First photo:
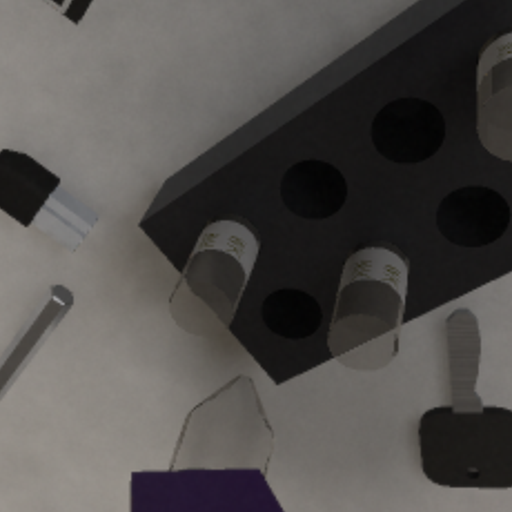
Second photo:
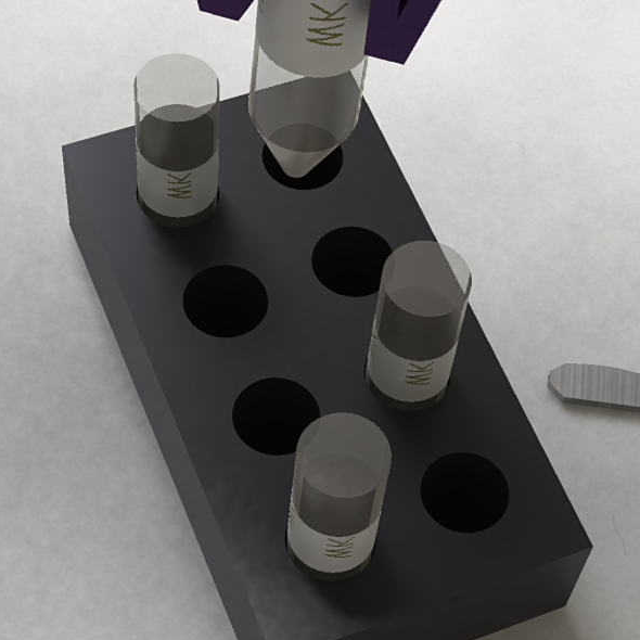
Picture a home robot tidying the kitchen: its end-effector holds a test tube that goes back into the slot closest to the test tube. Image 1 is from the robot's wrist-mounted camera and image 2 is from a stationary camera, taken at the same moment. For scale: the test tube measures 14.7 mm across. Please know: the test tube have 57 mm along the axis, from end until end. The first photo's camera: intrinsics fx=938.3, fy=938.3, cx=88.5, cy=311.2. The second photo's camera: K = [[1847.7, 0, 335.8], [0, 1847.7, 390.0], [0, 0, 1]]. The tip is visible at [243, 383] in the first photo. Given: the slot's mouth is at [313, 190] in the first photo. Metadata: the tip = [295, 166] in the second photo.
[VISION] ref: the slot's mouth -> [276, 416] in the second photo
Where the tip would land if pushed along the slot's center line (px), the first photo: [308, 189]
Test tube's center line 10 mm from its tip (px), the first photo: [232, 422]
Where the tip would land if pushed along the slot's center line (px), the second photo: [274, 421]
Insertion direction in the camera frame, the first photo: [0.33, -0.54, 0.78]
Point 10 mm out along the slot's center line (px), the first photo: [306, 209]

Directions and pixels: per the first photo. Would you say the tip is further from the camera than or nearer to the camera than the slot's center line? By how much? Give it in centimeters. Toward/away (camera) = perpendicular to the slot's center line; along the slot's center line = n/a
0.03 cm further
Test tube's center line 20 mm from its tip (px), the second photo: [308, 74]
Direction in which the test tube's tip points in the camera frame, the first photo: [0.31, -0.56, 0.77]
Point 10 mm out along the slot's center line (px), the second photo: [278, 388]
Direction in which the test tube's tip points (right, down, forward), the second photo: [-0.10, 0.49, 0.87]

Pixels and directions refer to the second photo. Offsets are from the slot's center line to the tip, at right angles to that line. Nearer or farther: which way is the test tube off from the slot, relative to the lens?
Nearer

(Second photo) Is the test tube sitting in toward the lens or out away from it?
in
